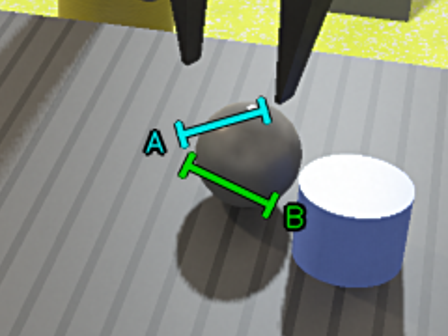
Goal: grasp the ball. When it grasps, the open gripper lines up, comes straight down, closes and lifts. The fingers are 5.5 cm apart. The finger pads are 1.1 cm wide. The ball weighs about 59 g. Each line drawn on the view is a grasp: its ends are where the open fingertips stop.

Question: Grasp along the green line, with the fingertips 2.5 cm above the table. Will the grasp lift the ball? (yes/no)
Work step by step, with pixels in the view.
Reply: Open fingertips: (187, 165) and (270, 205)
Way in: clear.
The fingers overlap it by 2.2 cm from their tips.
They only catch its edge, so the first finger pushes it aside.
Answer: no
